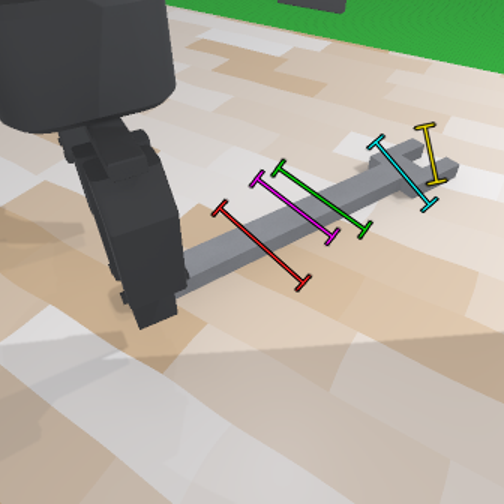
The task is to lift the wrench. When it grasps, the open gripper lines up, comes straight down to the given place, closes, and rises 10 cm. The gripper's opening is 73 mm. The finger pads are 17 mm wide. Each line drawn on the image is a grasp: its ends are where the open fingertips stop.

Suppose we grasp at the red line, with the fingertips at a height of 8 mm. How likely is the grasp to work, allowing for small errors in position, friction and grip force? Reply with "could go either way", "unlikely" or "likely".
likely
